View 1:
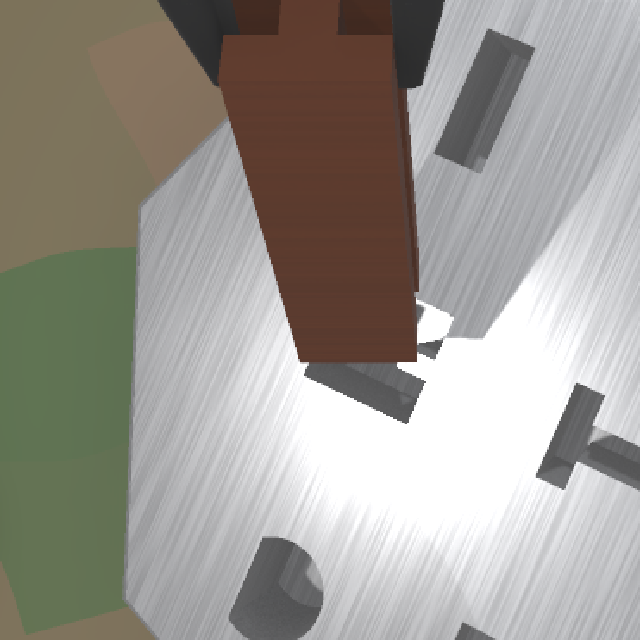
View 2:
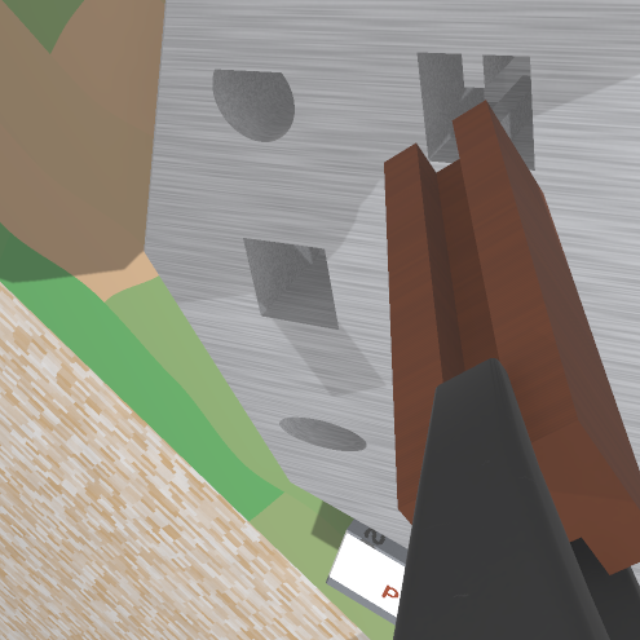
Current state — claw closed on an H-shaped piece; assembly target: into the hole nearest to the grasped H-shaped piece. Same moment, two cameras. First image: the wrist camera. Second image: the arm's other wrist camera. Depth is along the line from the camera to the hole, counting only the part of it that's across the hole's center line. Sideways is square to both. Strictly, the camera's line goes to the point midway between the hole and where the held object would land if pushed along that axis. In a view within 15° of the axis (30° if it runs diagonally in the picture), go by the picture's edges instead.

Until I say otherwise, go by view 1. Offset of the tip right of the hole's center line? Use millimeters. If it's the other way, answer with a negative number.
3.5

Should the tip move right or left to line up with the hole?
left

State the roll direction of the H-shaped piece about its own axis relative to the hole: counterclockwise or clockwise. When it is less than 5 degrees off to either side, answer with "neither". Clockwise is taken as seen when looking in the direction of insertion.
counterclockwise

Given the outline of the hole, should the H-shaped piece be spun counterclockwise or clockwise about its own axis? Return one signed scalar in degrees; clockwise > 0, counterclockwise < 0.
26.2

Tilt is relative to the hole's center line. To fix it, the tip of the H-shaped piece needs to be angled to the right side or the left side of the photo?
It needs to be angled to the right side.

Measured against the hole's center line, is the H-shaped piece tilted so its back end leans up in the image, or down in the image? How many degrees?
up, 25.5 degrees

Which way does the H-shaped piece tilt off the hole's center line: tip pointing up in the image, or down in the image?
down

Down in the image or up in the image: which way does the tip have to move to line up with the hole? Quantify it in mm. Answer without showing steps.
down, 7.4 mm

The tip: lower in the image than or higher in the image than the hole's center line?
higher

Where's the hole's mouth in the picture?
[378, 346]

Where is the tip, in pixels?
[361, 309]

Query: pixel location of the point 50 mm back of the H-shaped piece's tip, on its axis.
[335, 158]

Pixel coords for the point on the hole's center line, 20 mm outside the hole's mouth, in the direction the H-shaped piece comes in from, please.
[349, 352]

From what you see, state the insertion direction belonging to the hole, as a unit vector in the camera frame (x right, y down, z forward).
[0.18, 0.07, 0.98]

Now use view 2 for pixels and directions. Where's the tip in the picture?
[464, 177]

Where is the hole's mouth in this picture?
[476, 111]

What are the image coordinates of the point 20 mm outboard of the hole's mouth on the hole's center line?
[432, 158]

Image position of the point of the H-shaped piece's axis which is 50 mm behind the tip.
[497, 342]

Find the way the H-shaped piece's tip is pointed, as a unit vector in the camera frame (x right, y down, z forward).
[0.00, -0.55, 0.84]

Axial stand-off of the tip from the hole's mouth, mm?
25.7 mm

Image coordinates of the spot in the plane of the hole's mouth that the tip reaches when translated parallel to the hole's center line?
[518, 115]

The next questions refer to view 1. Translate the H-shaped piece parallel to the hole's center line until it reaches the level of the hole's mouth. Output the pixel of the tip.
[396, 306]
